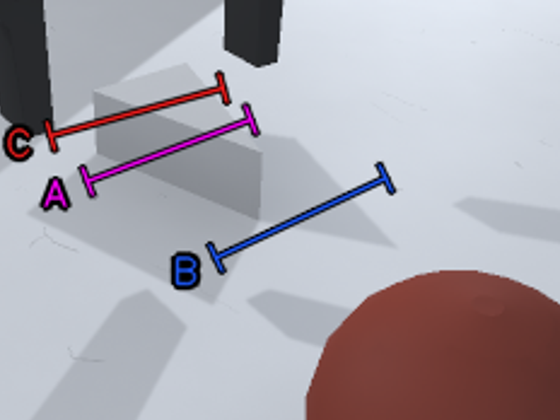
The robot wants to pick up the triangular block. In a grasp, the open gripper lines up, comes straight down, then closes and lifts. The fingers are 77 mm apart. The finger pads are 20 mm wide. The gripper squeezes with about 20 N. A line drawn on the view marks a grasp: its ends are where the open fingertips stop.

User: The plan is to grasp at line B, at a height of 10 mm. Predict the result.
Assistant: The fingers miss it, and close on air.
